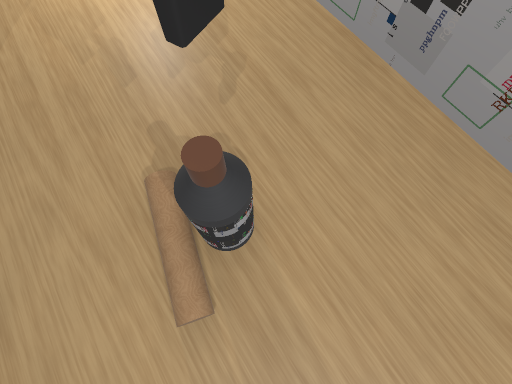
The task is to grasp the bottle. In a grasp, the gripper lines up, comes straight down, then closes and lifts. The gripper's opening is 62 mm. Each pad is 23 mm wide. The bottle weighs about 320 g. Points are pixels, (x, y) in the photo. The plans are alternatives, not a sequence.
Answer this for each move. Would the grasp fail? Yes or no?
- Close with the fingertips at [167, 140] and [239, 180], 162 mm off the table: No
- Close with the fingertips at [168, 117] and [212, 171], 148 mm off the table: Yes
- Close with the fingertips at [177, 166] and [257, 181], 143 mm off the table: No
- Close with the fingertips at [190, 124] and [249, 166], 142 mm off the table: Yes
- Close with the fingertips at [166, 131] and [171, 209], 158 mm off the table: Yes
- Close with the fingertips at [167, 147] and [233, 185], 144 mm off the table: No
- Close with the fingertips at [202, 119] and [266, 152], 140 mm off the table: Yes
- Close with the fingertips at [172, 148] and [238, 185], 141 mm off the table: No
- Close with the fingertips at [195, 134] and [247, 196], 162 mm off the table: No
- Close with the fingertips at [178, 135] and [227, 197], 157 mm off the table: No
